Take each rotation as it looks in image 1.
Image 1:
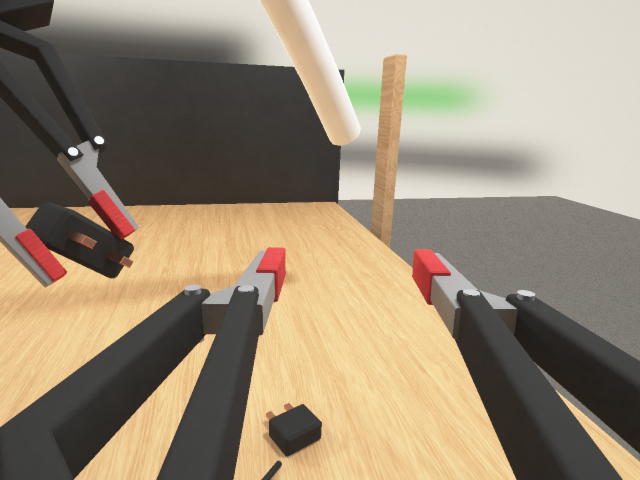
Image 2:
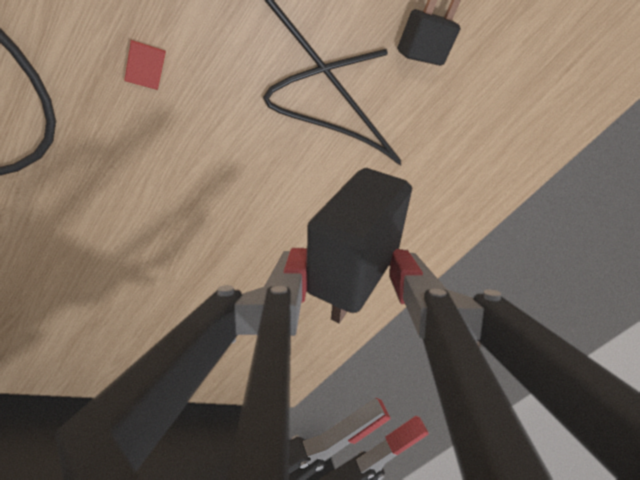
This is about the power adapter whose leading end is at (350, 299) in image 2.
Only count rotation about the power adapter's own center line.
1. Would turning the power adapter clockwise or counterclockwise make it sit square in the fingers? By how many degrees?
Clockwise, 28°
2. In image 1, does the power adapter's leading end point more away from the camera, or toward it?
Toward
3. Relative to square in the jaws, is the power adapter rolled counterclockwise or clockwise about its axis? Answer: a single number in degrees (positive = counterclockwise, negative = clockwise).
28
